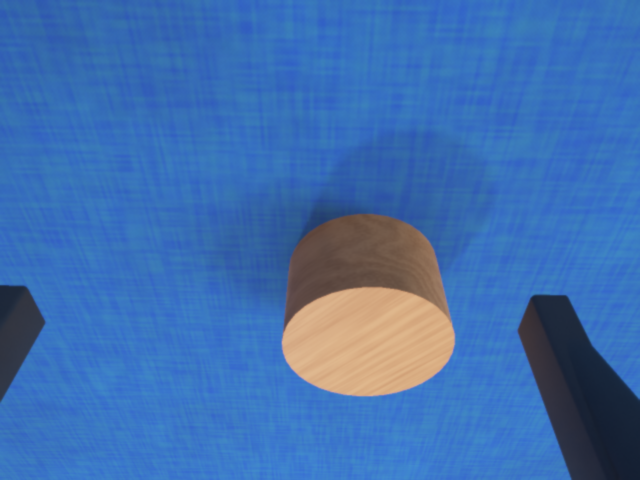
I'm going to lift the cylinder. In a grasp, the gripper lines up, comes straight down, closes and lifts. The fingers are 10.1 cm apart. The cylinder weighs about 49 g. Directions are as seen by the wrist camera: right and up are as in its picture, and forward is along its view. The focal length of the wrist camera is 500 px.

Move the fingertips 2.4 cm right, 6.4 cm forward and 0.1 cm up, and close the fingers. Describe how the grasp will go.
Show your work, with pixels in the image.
Open fingertips: (217, 277) and (518, 282)
Their height above the table: 1.5 cm
Way in: clear.
The fingers overlap it by 2.0 cm from their tips.
Width at the pads: 5.2 cm
Once gripped, the pads press on it about 10° from head-on.
Weight: about 49 g
Center of mass: (364, 307), 1.1 cm horizontally from the middle of where it's gripped
The pads can hold that.
Answer: It's held firmly, and lifts cleanly.

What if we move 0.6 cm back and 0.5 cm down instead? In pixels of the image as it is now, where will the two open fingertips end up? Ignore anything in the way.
(21, 336) and (535, 345)

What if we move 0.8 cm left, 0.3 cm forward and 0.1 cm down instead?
(10, 306) and (480, 315)
